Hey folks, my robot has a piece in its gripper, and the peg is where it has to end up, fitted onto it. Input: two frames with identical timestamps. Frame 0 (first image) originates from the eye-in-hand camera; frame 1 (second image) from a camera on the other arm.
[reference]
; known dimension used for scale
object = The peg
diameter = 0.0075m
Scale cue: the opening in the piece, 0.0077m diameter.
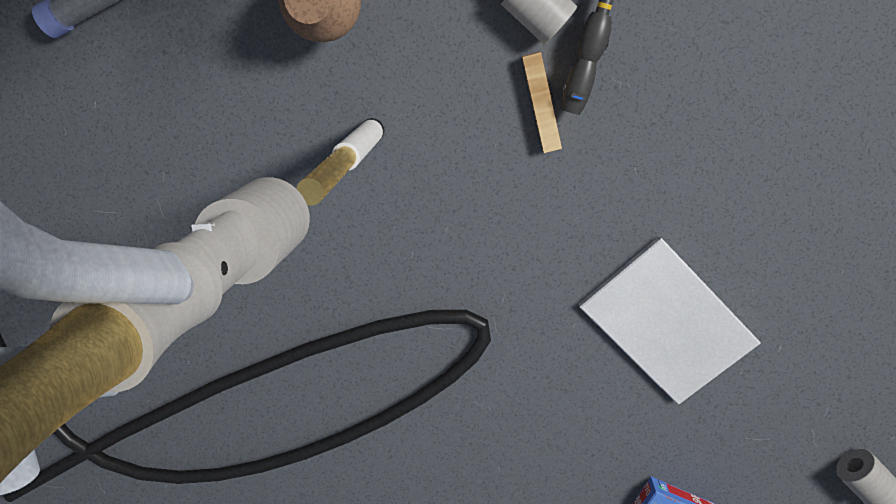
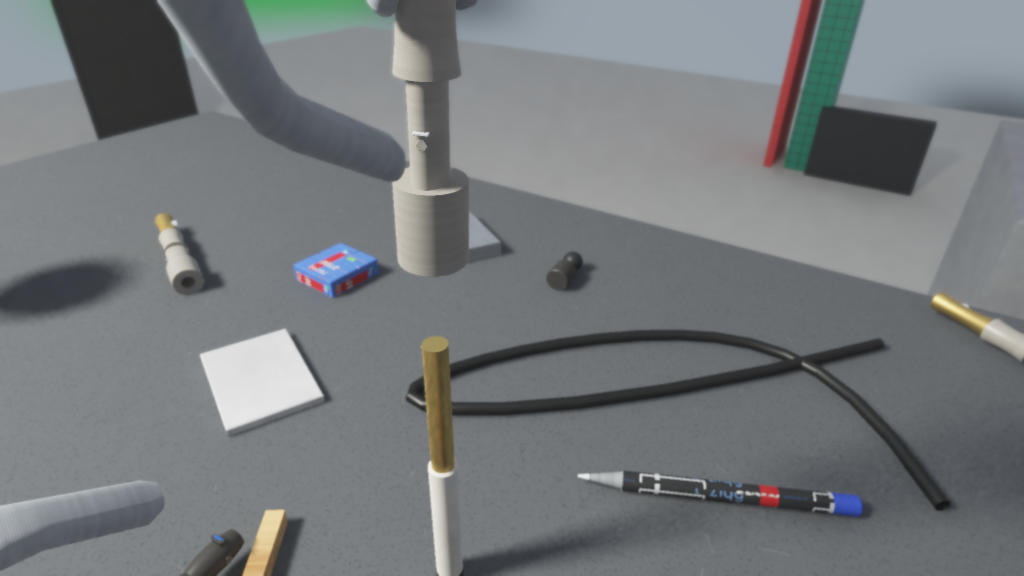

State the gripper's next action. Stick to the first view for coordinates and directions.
Move the piece 1.7 mm right and 1.5 mm down in the image. Then push it straight on.
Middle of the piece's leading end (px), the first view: [272, 215]
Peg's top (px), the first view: [309, 191]
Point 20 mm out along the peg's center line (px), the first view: [289, 212]
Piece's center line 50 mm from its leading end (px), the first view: [168, 293]
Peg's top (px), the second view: [435, 344]
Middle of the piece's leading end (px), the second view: [433, 258]
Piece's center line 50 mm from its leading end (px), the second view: [426, 52]
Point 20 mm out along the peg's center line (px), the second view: [430, 282]
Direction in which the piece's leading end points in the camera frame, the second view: [-0.05, 0.84, 0.55]
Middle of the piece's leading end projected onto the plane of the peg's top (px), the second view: [439, 348]
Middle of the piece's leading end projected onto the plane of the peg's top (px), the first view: [303, 186]
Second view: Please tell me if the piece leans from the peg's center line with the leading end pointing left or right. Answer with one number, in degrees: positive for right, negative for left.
-1.4
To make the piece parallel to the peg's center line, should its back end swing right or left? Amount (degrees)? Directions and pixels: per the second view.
Left, 1.4 degrees
